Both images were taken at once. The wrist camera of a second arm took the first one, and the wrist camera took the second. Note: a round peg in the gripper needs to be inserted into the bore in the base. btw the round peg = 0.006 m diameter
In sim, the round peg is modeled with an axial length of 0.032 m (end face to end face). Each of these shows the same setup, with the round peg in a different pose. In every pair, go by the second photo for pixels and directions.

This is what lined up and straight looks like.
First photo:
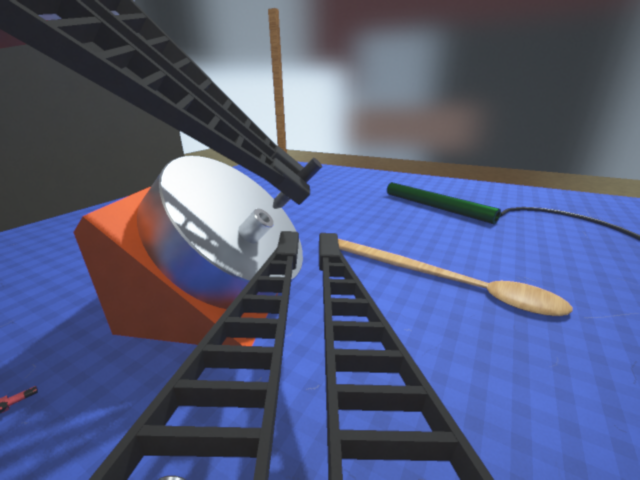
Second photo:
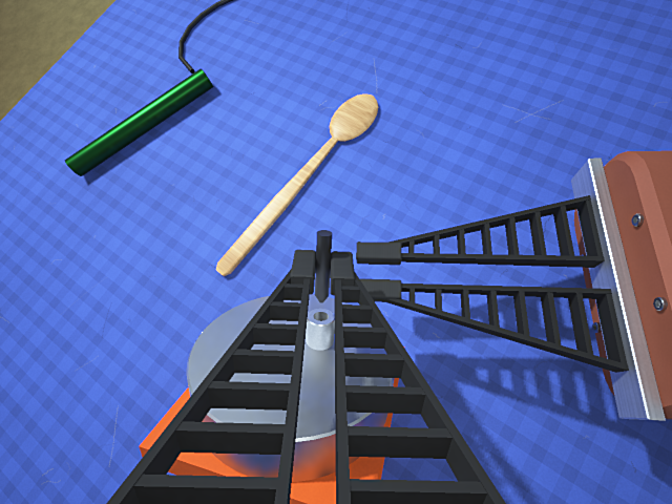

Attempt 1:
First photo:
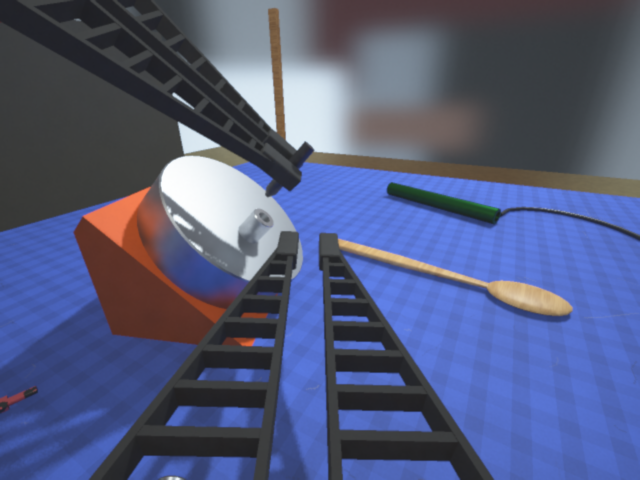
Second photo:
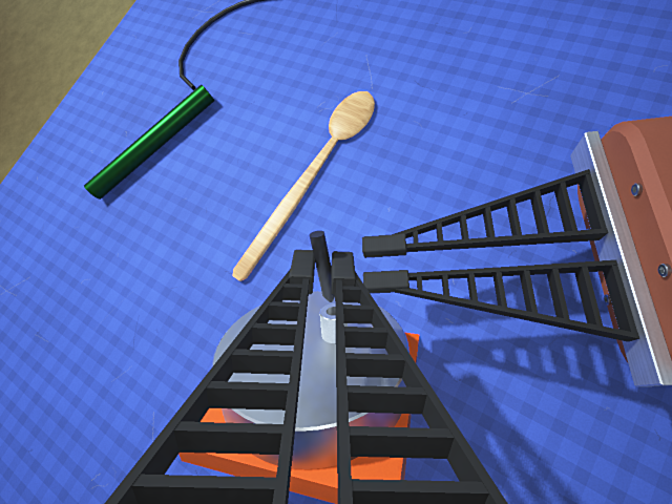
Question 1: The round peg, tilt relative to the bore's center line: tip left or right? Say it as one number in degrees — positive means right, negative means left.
7
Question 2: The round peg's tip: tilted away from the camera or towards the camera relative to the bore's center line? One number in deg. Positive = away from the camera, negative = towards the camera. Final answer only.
0
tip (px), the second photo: (330, 300)
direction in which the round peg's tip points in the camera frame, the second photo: [0.16, 0.86, 0.48]
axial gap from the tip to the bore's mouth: 10.3 mm

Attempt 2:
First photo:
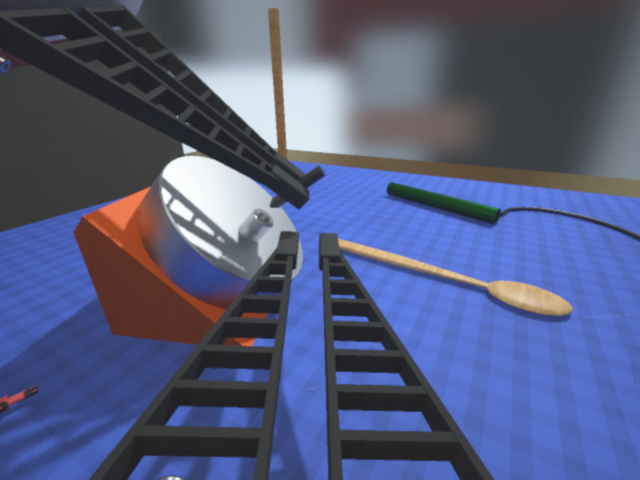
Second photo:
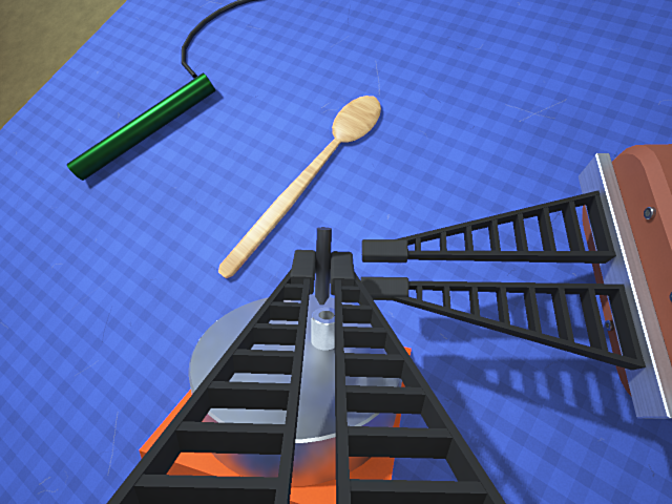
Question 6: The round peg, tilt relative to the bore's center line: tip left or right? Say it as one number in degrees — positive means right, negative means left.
0
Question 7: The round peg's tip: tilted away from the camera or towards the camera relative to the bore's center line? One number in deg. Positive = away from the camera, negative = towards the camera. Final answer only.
-11
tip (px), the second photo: (321, 304)
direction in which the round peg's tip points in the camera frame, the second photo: [-0.04, 0.96, 0.28]
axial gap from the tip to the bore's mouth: 6.1 mm

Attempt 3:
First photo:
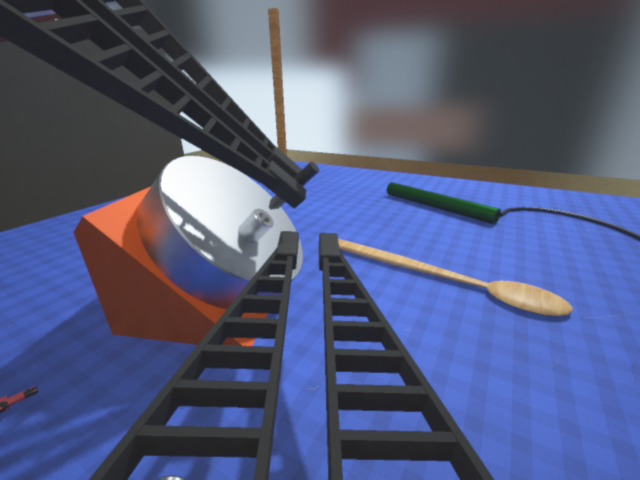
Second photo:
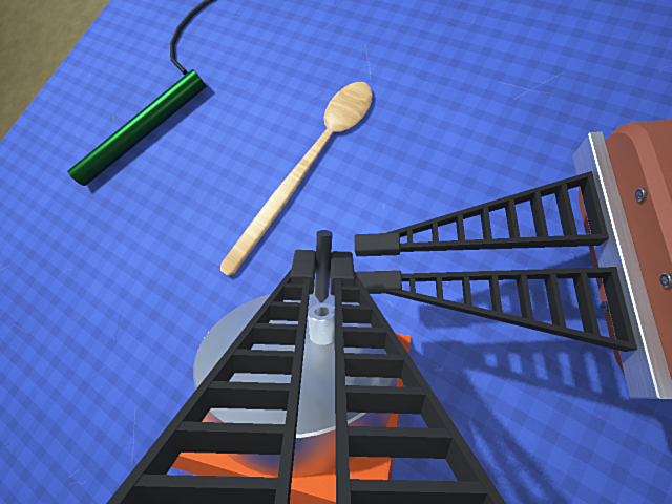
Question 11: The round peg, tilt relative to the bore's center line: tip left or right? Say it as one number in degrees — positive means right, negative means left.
-4
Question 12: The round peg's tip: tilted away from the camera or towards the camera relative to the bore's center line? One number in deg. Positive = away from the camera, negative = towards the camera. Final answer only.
-1
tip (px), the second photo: (321, 301)
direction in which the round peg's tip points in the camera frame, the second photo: [-0.05, 0.88, 0.47]
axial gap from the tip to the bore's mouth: 6.2 mm

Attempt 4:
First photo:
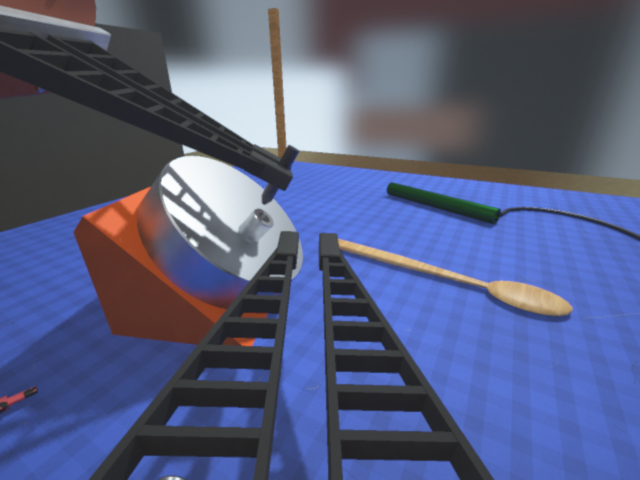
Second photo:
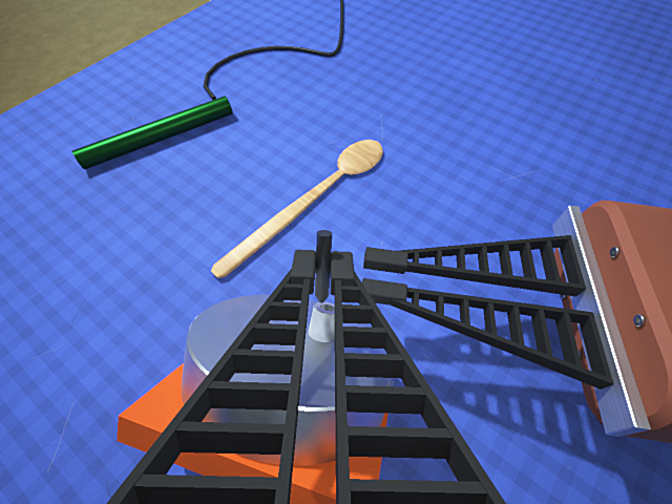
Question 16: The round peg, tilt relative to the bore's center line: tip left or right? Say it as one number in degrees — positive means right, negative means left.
8
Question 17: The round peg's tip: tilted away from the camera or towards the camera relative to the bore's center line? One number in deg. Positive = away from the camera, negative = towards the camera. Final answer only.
12
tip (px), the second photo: (321, 301)
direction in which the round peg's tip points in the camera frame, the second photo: [-0.05, 0.88, 0.47]
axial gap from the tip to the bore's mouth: 4.0 mm
